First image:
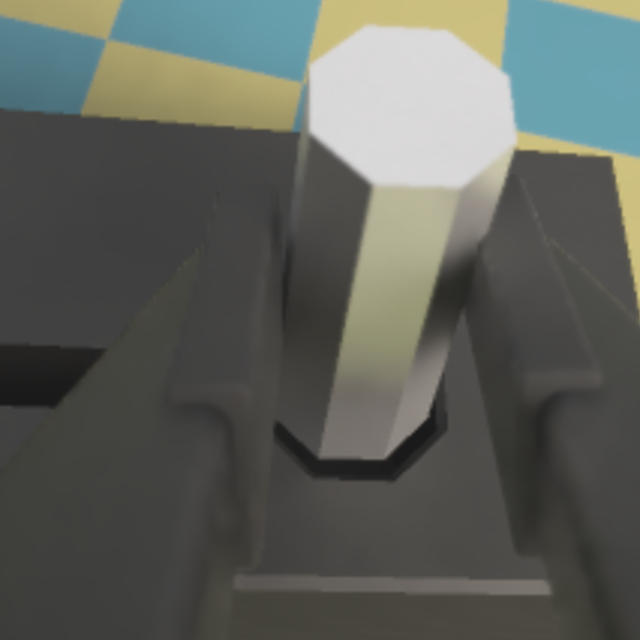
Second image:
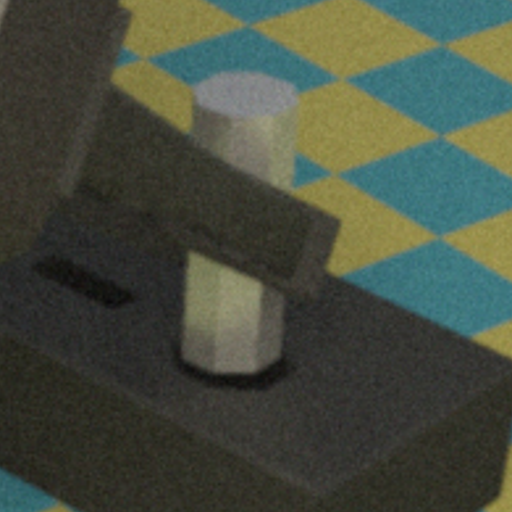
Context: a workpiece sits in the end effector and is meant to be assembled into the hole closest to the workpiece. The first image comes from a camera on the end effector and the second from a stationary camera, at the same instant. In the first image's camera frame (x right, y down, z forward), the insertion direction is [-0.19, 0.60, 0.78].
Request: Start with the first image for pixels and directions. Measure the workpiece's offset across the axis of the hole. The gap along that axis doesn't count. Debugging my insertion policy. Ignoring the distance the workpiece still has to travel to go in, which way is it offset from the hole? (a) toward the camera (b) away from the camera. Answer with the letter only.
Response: a

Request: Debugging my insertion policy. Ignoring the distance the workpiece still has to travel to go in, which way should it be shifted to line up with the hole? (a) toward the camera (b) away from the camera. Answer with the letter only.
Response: b

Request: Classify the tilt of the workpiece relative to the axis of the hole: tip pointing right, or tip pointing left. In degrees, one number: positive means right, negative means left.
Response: 3

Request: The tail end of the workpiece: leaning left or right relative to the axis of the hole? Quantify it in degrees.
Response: left, 3 deg

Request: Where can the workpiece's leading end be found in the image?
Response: (349, 387)

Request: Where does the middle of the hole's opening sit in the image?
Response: (351, 389)

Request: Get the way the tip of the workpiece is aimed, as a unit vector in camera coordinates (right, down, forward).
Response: [-0.14, 0.61, 0.78]

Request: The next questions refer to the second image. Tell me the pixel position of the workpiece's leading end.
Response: (229, 347)

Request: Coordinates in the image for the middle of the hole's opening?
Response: (233, 356)

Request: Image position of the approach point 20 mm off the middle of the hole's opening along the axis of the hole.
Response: (245, 243)

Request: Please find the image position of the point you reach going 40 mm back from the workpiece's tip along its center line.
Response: (244, 110)

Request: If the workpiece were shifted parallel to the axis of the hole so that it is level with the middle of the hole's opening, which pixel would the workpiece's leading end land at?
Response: (228, 356)

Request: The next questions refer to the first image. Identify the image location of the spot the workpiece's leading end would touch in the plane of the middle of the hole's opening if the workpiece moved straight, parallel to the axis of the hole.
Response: (346, 395)

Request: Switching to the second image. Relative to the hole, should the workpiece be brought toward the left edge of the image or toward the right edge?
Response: It should be brought toward the right edge.

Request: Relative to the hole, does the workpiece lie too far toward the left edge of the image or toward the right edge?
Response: It lies too far toward the left edge.
